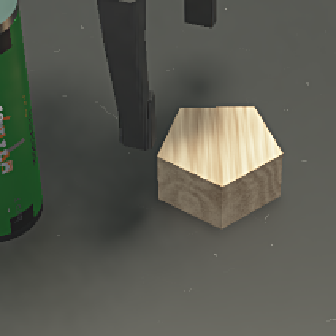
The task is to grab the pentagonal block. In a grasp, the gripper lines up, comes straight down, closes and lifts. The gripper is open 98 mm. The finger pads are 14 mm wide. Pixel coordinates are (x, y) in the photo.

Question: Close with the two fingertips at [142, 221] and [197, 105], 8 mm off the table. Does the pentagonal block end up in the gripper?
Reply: Yes.
